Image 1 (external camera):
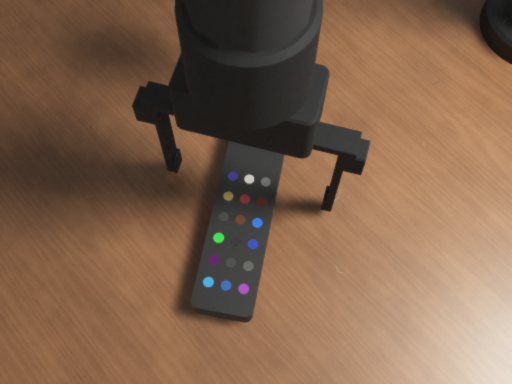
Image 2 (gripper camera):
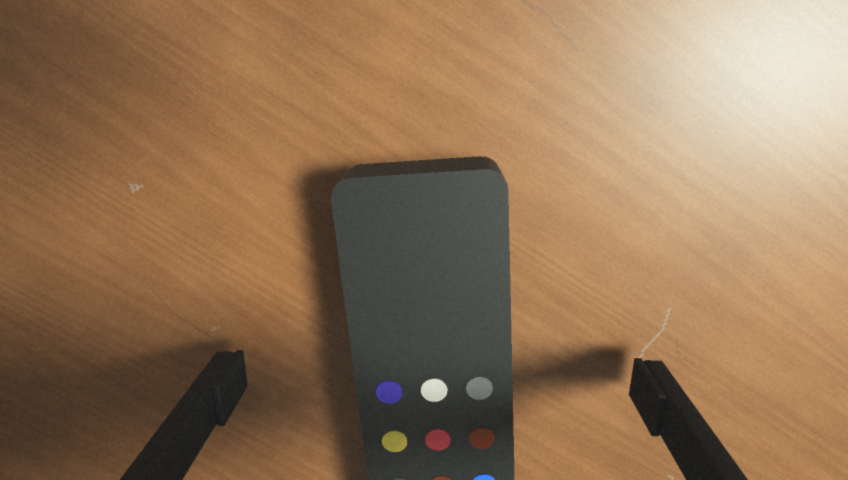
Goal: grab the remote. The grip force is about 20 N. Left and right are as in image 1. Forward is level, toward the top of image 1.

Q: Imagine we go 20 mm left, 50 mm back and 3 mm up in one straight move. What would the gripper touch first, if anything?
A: Nothing
